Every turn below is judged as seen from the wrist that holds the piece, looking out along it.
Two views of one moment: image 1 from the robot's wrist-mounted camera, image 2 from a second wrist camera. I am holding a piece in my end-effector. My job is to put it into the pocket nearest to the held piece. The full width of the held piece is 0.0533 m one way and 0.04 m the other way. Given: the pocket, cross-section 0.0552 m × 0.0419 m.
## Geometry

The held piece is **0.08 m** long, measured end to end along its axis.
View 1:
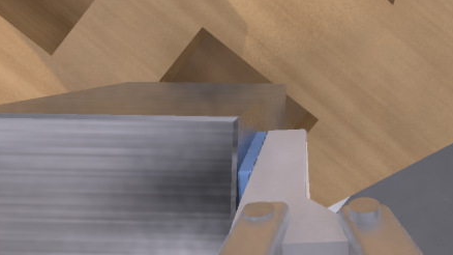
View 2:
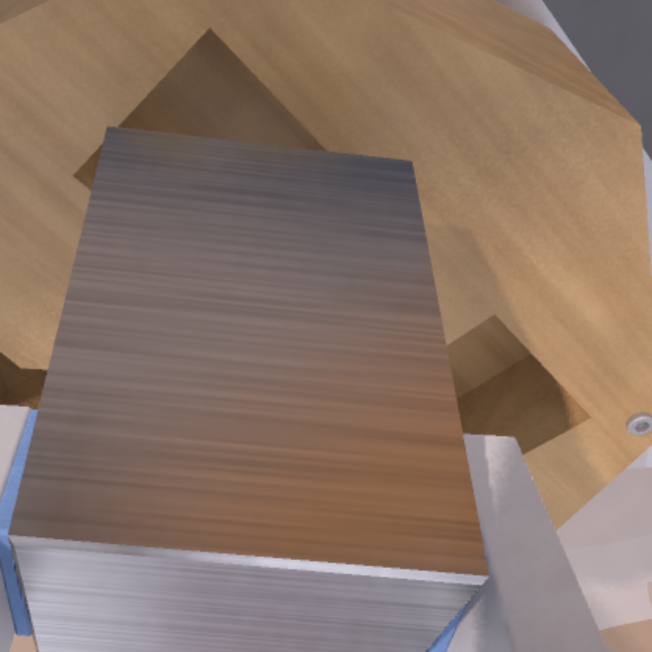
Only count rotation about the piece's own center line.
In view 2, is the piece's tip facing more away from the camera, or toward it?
away
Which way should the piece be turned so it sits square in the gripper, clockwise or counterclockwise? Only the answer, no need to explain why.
counterclockwise
